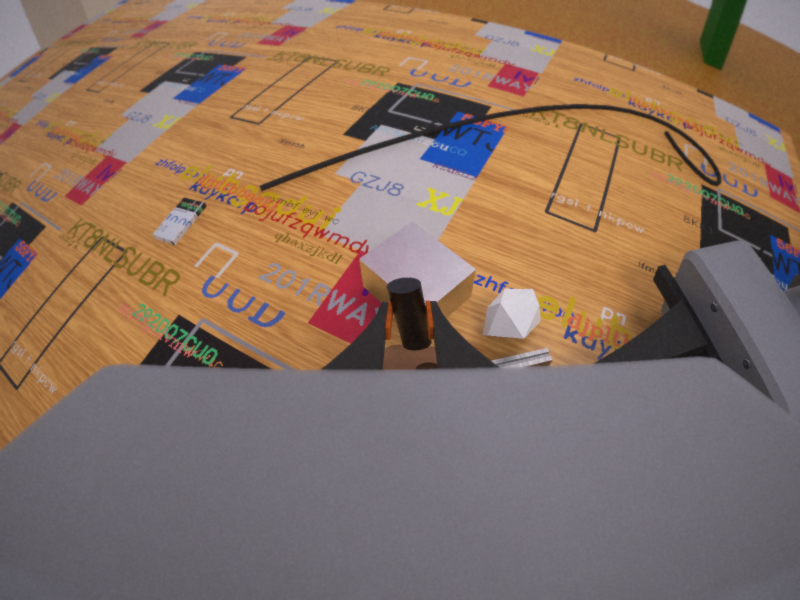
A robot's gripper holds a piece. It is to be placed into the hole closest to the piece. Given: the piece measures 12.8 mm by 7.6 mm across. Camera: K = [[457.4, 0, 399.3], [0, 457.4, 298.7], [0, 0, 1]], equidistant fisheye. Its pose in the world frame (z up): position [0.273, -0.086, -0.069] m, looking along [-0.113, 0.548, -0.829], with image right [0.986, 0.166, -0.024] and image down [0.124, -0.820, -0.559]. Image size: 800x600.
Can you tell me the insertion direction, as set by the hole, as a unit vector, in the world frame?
[0.00, 0.00, -1.00]

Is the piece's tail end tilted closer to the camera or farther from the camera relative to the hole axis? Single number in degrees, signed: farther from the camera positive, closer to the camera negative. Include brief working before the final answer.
If it were straight, the piece would be seen about 29° from end-on
It's seen about 35° from end-on
Its tail end leans 35 - 29 = 6° farther from the camera, so its leading end points closer to the camera
=> +6

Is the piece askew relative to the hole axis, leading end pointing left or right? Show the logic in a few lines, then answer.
Leading end at [417, 343]
30 mm back along its center line: [406, 299]
If it were straight, that would be at [417, 304]
The difference has a component of 11.0 px left
At about 2.66 px/mm, that's 11.0 / 2.66 = 4.1 mm
Its tail end leans asin(4.1 / 30) = 8° that way, so its leading end points right
=> Right

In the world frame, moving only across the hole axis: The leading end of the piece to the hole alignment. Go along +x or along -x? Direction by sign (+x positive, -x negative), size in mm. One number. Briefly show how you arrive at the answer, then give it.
Move right ≈ 6.1 mm, along [0.99, 0.10, 0.00]
Move farther from the camera ≈ -2.5 mm, along [-0.10, 0.99, 0.00]
x: 6.1 × 0.99 + -2.5 × -0.1 = 6.3 mm
=> +6.3

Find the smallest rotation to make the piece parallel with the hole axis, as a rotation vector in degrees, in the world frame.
[4, 8, 0]

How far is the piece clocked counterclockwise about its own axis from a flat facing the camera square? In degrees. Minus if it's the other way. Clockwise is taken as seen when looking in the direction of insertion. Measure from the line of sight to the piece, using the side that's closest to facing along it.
-10

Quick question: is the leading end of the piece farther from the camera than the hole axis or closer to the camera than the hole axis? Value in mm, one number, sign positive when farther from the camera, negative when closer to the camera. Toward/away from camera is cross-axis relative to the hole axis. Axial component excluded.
+2.5

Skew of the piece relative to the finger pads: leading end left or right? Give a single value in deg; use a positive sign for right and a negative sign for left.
+8

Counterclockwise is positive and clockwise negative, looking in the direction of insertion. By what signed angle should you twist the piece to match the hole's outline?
-4°

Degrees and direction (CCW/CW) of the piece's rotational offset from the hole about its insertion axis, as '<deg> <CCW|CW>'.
4 CCW

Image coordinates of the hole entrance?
[429, 370]

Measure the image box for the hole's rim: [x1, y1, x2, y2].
[415, 362, 443, 377]

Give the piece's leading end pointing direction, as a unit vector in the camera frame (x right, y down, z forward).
[0.16, 0.63, 0.76]

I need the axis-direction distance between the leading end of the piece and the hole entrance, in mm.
21.5 mm

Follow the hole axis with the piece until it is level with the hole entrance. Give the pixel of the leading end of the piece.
[416, 364]
